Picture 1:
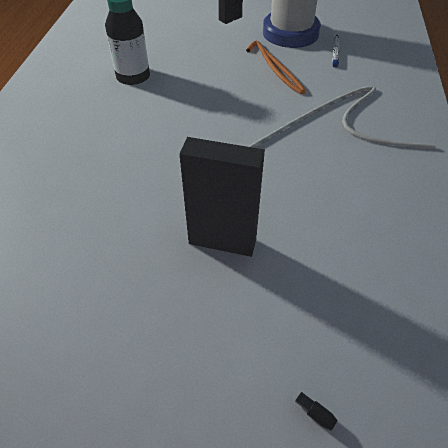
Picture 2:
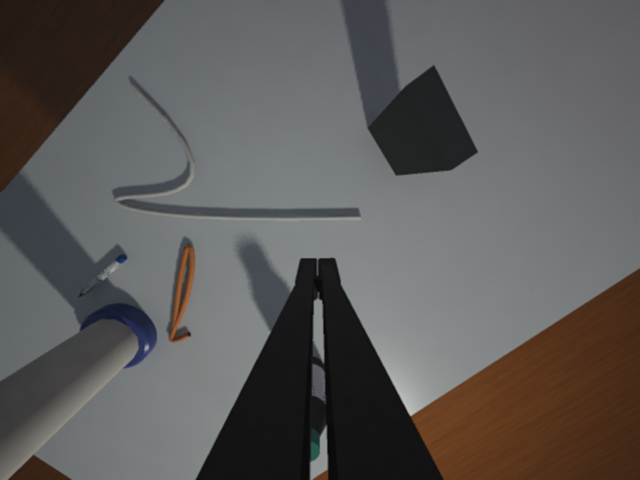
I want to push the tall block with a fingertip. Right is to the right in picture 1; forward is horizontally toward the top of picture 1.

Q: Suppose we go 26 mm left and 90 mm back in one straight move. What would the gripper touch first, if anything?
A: Nothing
